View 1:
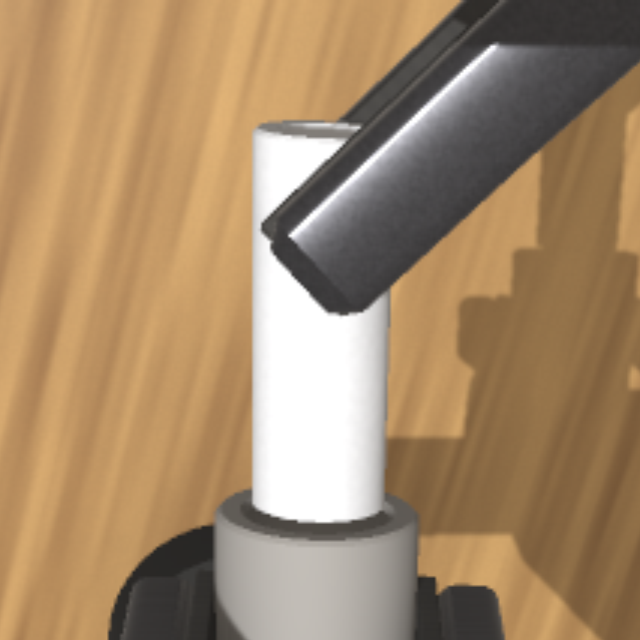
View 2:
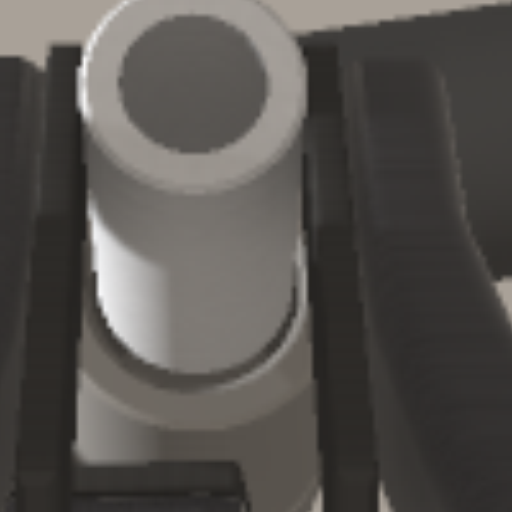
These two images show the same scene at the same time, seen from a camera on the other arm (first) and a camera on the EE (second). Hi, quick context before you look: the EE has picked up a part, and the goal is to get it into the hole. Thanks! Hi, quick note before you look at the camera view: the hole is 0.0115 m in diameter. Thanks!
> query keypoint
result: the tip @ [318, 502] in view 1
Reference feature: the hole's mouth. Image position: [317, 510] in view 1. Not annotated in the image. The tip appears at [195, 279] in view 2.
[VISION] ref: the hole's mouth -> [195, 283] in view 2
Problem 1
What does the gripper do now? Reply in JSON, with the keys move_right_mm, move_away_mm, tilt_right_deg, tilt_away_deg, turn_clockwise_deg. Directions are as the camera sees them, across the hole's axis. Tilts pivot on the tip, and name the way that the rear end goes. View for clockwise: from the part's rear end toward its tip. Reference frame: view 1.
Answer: {"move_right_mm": 0.0, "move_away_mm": 0.0, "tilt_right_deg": 0, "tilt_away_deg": 0, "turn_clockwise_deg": 0}
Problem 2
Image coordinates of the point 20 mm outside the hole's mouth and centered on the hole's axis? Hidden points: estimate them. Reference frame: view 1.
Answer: [322, 259]
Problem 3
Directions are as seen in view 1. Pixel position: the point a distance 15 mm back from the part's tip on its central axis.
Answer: [321, 315]
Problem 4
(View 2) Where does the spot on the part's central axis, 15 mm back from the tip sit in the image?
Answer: [194, 185]
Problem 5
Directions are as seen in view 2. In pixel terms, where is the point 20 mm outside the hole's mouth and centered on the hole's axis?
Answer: [194, 155]
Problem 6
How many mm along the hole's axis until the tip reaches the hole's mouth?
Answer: 0.7 mm
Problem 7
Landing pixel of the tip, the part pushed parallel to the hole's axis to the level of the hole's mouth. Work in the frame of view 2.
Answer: [195, 283]
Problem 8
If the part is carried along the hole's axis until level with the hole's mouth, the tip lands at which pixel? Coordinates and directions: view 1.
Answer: [317, 510]
